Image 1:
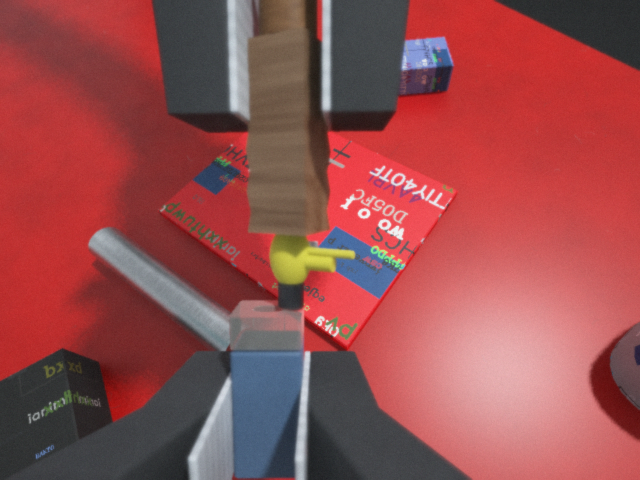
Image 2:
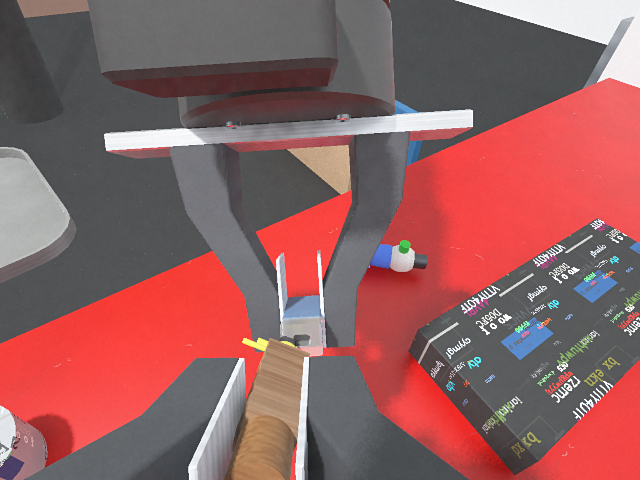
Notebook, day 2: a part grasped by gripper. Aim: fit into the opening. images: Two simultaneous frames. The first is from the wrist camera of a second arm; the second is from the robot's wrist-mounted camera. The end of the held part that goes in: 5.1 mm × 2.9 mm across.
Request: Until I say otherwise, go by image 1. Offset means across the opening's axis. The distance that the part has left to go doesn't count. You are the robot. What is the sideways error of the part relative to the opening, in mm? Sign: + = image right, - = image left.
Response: +4.1 mm
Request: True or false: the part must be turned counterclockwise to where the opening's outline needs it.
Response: True
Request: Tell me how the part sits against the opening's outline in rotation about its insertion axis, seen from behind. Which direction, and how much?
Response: Clockwise, 26 degrees
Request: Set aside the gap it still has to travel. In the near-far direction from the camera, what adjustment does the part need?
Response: Move it farther from the camera.
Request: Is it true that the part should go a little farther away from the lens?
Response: Yes
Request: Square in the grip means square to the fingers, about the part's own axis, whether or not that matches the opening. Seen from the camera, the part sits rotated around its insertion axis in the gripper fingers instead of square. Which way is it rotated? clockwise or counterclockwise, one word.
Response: clockwise
